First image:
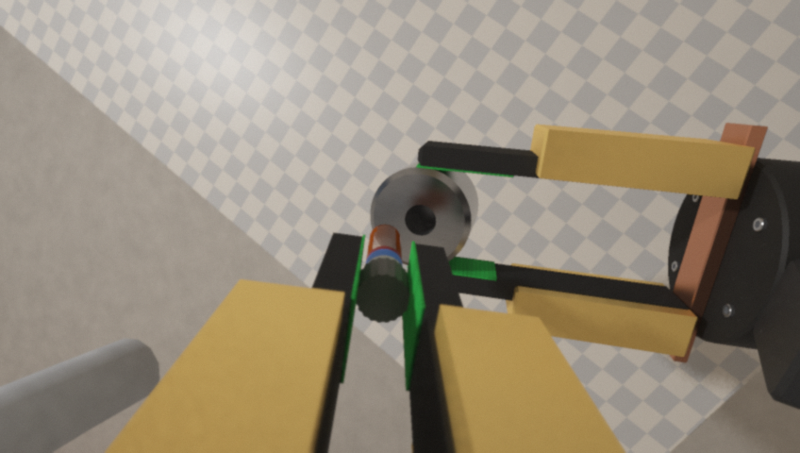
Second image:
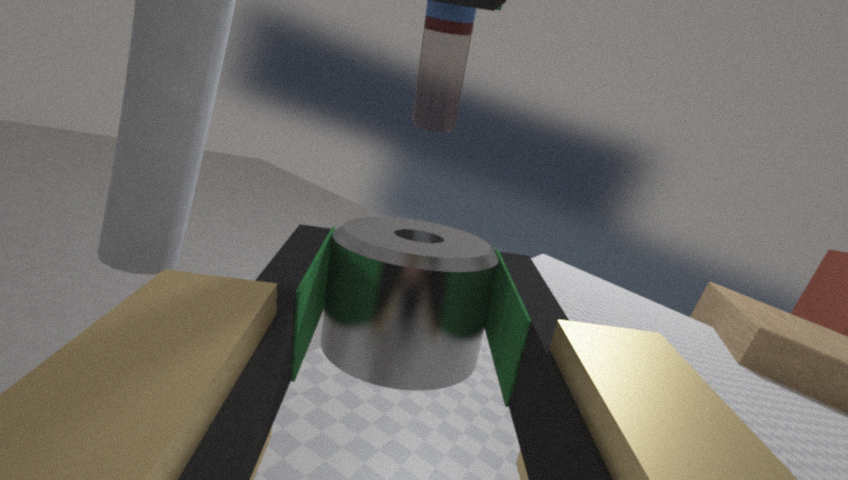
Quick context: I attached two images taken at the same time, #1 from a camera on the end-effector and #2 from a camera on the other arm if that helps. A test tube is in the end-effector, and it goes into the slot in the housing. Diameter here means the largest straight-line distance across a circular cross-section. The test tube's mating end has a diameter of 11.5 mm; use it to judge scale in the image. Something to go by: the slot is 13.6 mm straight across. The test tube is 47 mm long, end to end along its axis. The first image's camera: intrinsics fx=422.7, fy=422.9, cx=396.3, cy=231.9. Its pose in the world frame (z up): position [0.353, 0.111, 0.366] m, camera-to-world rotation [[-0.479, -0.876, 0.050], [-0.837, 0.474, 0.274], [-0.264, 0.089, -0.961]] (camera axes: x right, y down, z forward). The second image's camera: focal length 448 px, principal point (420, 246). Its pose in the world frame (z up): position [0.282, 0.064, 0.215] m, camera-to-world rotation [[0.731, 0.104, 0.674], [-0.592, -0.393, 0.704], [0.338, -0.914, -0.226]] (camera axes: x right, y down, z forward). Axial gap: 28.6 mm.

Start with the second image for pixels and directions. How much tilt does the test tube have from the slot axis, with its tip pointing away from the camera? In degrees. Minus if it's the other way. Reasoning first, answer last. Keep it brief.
If it were straight, the test tube would be seen about 91° from end-on
It's seen about 74° from end-on
Its tail end leans 91 - 74 = 17° closer to the camera, so its tip points farther from the camera
Answer: +17

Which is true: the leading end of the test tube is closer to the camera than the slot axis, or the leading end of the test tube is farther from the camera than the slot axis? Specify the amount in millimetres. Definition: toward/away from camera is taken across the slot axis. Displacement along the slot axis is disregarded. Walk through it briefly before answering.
The second image: tip at (433, 125), slot at (419, 235)
The first image: tip at (384, 238), slot at (420, 220)
Let g be the gap along the axis, d the offset away from the second image's camera, and s the offset to the right in the second image
s ≈ -0.9 mm
In the second image it looks 29.4 mm out along the axis: 0.97 g + 0.23 d = 29.4
In the first image it looks -5.1 mm across the axis (right is positive): -0.85 d - 0.53 s = -5.1
Solving: g = 28.8 mm, d = 6.6 mm
Answer: Farther, 6.6 mm

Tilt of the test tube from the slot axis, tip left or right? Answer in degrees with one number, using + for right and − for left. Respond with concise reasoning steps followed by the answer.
Tip at (433, 125)
20 mm back along its center line: (445, 44)
If it were straight, that would be at (446, 44)
The difference has a component of 0.5 px left
At about 4.05 px/mm, that's 0.5 / 4.05 = 0.1 mm
Its tail end leans asin(0.1 / 20) = 0° that way
Answer: 0
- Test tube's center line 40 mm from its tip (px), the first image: (383, 287)
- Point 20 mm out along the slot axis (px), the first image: (408, 233)
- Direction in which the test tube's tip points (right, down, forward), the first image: [-0.01, -0.33, 0.95]
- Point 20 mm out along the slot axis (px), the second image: (431, 160)
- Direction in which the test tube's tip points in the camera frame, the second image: [-0.14, 0.84, 0.52]
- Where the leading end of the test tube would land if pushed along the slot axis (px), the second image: (416, 230)
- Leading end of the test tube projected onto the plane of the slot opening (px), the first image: (405, 219)
